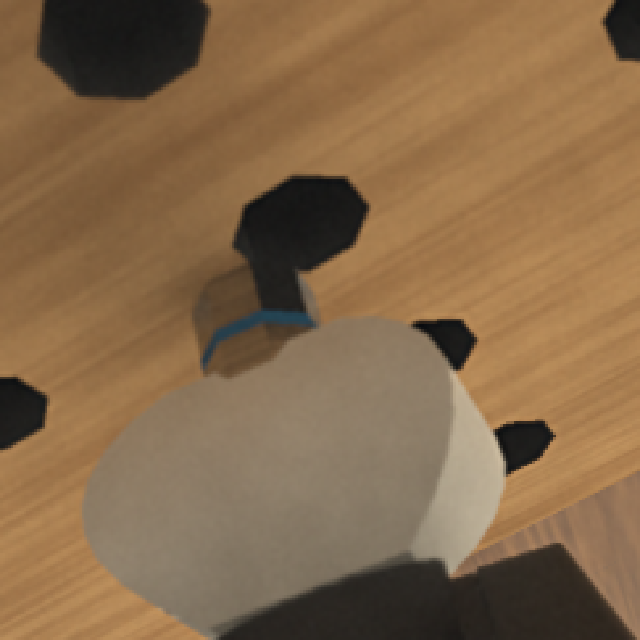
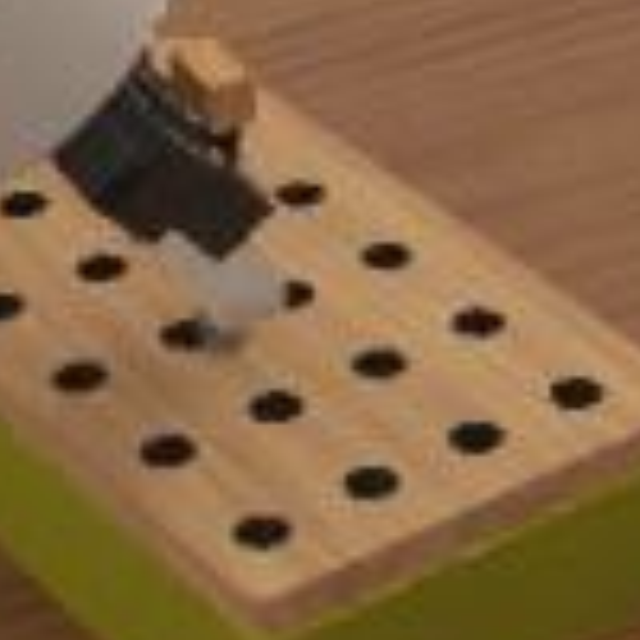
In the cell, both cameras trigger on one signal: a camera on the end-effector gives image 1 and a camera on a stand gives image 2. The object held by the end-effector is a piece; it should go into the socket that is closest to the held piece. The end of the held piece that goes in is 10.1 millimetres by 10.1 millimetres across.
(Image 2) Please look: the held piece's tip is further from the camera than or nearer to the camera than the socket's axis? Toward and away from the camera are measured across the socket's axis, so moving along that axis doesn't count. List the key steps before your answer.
Image 2: tip at [223, 342], socket at [186, 335]
Image 1: tip at [251, 299], socket at [301, 226]
Let g be the gap along the axis, d the offset away from image 2's camera, and s the offset to the right in image 2
s ≈ 7.5 mm
In image 2 it looks -2.1 mm out along the axis: 0.84 g + 0.54 d = -2.1
In image 1 it looks -6.3 mm across the axis (right is positive): 0.97 d - 0.24 s = -6.3
Solving: g = 0.5 mm, d = -4.6 mm
Answer: nearer

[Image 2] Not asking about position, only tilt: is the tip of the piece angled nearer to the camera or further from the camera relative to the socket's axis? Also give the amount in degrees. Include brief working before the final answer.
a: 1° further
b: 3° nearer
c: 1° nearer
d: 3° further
If it were straight, the piece would be seen about 57° from end-on
It's seen about 54° from end-on
Its rear end leans 57 - 54 = 3° nearer to the camera, so its tip points further from the camera
Answer: d

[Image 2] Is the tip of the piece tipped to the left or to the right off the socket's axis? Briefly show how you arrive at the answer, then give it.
Tip at [223, 342]
50 mm back along its center line: [214, 140]
If it were straight, that would be at [205, 134]
The difference has a component of 8.4 px to the right
At about 5.06 px/mm, that's 8.4 / 5.06 = 1.7 mm
Its rear end leans asin(1.7 / 50) = 2° that way, so its tip points to the left
Answer: left

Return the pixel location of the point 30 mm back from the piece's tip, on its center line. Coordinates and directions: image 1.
[328, 614]

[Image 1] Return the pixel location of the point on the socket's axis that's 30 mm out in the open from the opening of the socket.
[415, 533]

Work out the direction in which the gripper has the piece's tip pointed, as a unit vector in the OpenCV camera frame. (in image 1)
[-0.21, -0.78, 0.59]

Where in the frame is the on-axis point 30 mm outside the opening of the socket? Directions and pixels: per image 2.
[175, 213]

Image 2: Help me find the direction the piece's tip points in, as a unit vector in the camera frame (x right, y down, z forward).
[-0.07, 0.81, 0.58]

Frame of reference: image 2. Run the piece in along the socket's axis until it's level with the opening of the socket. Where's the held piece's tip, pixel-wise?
[223, 344]

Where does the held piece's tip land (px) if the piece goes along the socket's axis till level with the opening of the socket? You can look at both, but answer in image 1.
[250, 295]

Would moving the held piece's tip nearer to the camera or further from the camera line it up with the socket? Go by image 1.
nearer

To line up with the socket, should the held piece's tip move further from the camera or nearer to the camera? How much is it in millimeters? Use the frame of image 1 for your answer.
nearer, 6.4 mm

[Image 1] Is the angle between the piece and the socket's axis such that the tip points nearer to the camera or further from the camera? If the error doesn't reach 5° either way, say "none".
none

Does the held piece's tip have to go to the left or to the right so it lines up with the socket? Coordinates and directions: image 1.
right

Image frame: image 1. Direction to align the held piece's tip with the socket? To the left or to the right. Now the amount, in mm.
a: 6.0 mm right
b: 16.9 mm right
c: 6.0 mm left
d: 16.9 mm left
a
